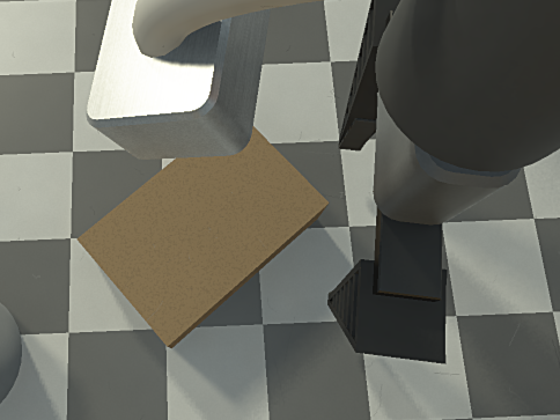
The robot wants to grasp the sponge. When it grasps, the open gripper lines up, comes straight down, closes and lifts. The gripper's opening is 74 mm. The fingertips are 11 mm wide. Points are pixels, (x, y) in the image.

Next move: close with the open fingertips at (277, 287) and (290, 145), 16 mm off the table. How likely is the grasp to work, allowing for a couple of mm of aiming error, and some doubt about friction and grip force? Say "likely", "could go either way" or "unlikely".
unlikely
